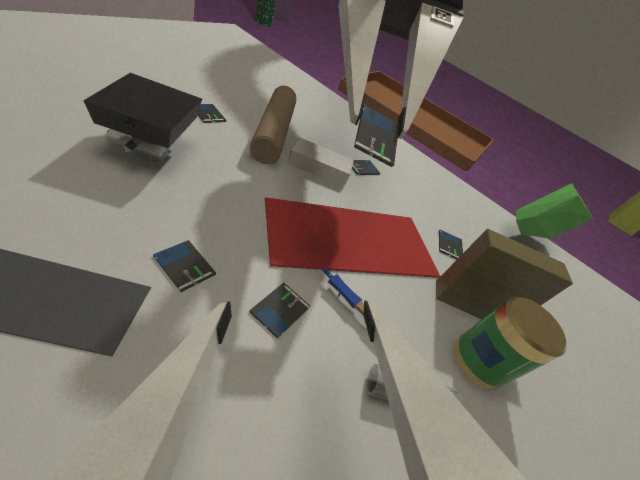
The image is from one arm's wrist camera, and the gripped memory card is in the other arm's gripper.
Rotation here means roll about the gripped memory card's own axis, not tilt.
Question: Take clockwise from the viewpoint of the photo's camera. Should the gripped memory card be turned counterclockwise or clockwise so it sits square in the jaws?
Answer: Counterclockwise
